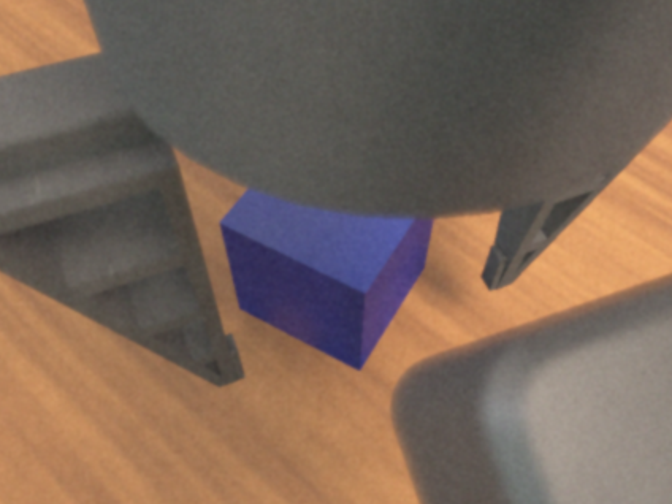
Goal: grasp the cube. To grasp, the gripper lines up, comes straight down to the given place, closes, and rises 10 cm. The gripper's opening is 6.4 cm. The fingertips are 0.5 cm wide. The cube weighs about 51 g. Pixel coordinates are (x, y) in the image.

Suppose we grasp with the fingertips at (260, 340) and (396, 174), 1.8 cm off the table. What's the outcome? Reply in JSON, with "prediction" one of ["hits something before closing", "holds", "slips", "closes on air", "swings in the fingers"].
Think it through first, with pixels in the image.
Way in: clear.
The fingers overlap it by 2.0 cm from their tips.
Width at the pads: 3.8 cm
Once gripped, the pads press on it head-on.
Weight: about 51 g
Center of mass: (333, 248), 0.1 cm horizontally from the middle of where it's gripped
The pads can hold that.
Answer: {"prediction": "holds"}
